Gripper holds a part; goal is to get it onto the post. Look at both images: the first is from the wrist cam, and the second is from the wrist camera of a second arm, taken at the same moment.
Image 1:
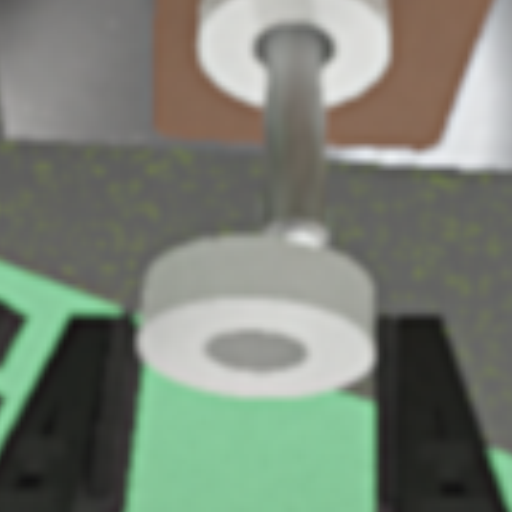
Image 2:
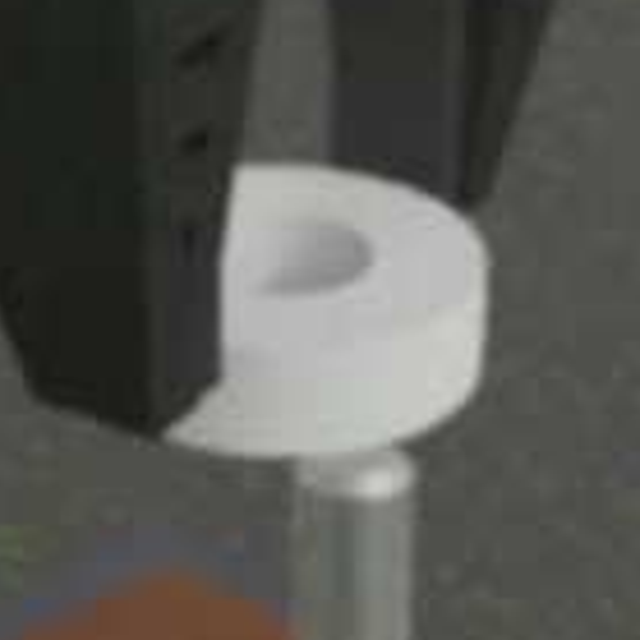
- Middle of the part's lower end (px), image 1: (260, 289)
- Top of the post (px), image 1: (294, 246)
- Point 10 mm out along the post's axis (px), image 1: (294, 334)
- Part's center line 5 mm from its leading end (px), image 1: (257, 337)
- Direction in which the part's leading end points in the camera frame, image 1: [0.03, -0.81, 0.59]
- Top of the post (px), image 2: (354, 454)
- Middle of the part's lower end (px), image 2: (280, 357)
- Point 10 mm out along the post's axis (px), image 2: (359, 297)
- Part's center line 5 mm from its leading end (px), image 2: (281, 277)
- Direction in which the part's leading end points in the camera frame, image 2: [-0.04, 0.83, 0.56]
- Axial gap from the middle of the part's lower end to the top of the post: 7 mm
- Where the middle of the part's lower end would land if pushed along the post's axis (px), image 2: (278, 461)
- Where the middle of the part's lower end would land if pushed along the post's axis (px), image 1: (261, 231)
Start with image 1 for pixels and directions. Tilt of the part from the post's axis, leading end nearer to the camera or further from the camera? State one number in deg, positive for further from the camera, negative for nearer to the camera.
-1.9
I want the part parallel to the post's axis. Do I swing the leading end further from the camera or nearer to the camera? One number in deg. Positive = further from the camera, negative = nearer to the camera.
1.9
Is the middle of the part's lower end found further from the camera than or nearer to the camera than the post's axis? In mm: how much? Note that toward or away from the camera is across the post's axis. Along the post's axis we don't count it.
Nearer, 3 mm
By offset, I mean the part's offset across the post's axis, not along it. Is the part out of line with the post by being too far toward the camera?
Yes
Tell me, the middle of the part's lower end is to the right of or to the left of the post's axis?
Left
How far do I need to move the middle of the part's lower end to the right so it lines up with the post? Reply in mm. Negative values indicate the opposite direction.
3
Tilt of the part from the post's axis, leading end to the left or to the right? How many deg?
Right, 2.3°
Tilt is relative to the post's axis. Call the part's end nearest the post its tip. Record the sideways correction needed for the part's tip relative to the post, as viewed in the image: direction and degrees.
Left, 2.3°
